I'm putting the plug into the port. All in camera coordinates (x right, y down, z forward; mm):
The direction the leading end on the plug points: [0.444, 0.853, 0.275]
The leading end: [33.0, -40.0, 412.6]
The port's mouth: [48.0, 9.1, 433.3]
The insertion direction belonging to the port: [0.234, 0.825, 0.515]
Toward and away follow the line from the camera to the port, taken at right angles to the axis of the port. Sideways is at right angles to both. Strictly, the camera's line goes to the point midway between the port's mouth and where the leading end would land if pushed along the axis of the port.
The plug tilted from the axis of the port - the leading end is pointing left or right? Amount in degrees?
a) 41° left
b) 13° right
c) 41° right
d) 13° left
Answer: b
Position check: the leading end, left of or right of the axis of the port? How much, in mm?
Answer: Left, 2.1 mm
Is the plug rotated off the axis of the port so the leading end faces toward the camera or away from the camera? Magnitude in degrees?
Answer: Toward, 13°
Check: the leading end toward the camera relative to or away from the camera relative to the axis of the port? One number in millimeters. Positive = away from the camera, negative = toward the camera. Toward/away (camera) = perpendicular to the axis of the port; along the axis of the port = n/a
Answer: 8.5
